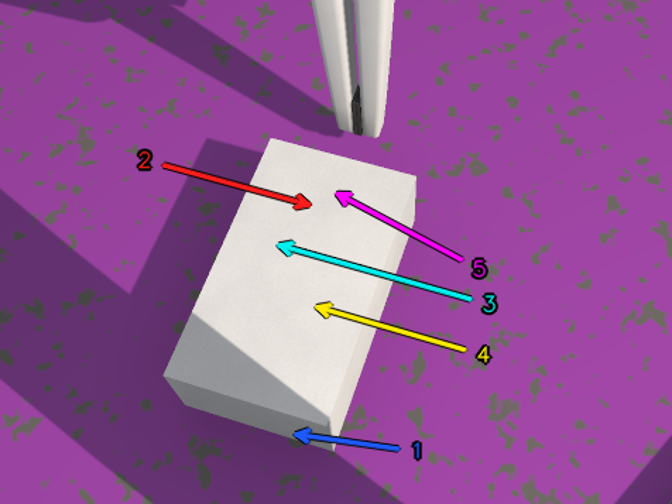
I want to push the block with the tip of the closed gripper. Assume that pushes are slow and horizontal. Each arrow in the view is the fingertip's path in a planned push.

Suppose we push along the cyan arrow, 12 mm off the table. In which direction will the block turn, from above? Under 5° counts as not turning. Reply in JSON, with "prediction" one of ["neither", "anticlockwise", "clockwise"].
{"prediction": "anticlockwise"}
